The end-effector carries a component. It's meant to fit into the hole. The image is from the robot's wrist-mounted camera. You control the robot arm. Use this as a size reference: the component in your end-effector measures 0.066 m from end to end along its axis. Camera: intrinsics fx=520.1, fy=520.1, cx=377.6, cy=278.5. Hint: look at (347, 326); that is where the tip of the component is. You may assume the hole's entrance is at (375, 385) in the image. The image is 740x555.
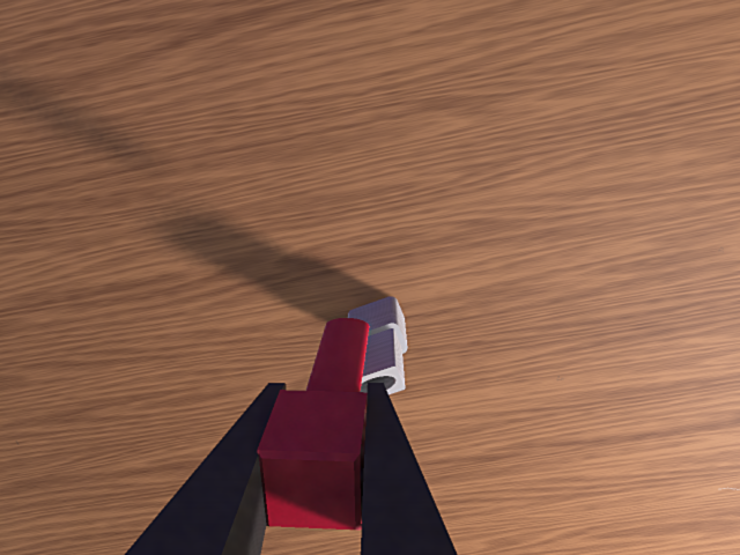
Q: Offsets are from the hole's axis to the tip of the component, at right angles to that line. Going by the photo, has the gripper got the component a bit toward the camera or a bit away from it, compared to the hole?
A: A bit toward the camera, 22.3 mm.
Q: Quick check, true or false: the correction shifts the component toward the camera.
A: False
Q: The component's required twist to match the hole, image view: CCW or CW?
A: CCW
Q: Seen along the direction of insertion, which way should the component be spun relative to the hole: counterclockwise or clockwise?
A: It should be spun counterclockwise.
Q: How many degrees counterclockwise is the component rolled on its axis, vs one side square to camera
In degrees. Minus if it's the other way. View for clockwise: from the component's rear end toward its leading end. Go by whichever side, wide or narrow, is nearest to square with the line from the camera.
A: 12
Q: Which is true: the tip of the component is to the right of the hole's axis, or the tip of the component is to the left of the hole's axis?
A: Left
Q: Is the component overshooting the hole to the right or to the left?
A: left
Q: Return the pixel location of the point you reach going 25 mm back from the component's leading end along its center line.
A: (337, 371)
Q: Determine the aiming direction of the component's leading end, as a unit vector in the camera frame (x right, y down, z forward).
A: [0.05, -0.39, 0.92]
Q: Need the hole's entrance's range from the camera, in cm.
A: 17.2 cm
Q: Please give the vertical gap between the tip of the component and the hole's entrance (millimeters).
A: 1.6
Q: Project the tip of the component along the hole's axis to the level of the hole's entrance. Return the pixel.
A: (347, 323)
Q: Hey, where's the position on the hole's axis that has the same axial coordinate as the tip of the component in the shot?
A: (375, 388)
